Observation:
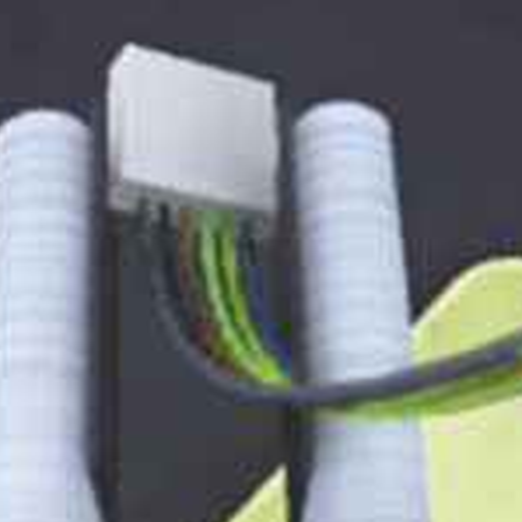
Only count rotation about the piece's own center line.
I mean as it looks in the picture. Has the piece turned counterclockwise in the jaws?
No

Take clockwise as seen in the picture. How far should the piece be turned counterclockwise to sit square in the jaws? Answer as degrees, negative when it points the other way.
27
